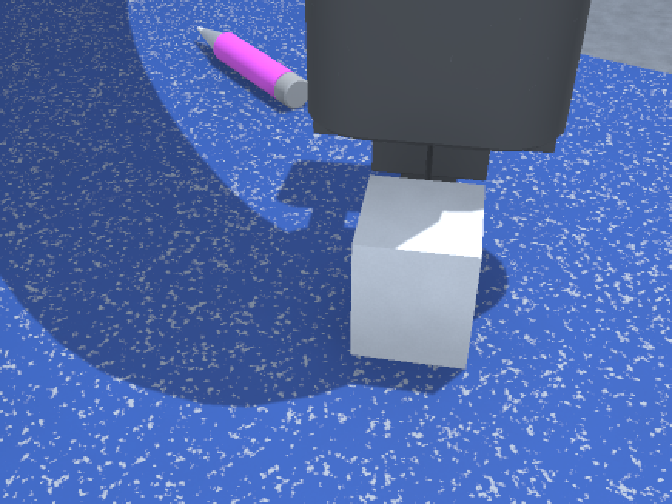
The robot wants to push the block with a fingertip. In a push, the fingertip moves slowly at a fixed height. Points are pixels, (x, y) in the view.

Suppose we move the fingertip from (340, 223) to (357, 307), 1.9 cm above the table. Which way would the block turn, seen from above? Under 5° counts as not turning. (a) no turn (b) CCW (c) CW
b
